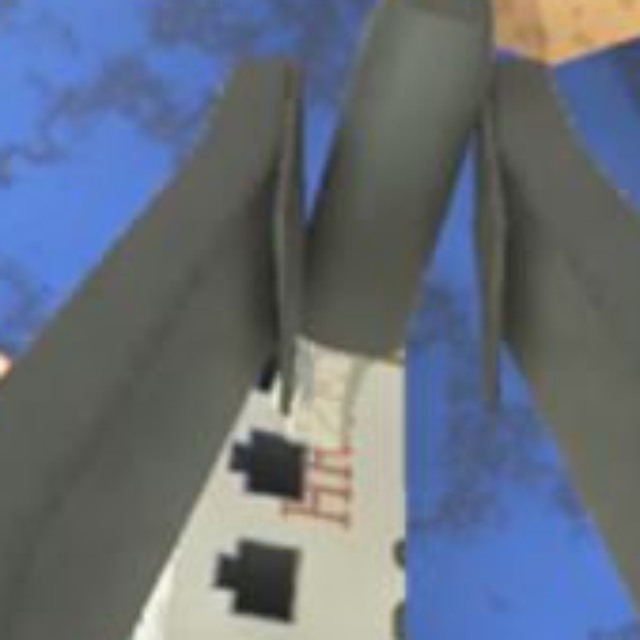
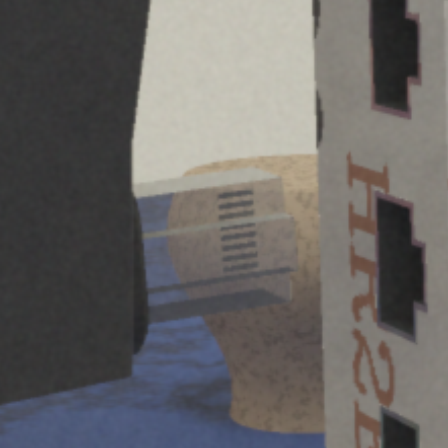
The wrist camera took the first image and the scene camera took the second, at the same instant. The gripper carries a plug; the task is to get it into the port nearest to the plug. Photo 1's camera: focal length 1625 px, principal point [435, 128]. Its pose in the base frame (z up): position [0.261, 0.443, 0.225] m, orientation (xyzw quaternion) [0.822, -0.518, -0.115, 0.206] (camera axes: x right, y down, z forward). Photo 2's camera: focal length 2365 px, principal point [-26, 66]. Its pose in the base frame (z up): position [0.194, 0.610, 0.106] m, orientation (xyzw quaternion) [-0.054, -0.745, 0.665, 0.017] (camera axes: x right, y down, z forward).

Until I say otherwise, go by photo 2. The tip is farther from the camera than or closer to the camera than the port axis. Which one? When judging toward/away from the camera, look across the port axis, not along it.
Farther
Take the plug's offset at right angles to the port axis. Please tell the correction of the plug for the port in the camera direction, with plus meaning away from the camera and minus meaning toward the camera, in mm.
-1.5 mm
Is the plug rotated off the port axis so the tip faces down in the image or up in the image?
Up
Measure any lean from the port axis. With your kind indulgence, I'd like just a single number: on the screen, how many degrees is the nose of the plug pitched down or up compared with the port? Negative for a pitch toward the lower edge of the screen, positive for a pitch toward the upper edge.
+2°
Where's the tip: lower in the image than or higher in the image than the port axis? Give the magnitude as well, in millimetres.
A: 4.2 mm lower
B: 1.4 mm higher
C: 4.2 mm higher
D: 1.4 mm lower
C
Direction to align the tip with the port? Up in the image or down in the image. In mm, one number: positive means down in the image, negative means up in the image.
4.2
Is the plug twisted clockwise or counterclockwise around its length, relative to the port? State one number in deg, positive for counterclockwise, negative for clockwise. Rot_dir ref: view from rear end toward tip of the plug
0
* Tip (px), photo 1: [314, 419]
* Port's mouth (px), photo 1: [277, 465]
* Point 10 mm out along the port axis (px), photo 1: [294, 403]
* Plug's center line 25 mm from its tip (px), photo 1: [367, 245]
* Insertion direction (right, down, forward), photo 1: [-0.26, 0.86, 0.44]
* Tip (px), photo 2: [274, 233]
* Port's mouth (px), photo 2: [395, 265]
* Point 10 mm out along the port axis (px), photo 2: [296, 276]
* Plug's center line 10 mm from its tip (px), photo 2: [172, 248]
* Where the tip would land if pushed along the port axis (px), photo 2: [382, 221]
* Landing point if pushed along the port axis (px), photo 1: [294, 488]
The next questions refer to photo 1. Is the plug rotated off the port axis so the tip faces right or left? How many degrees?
1 degree left
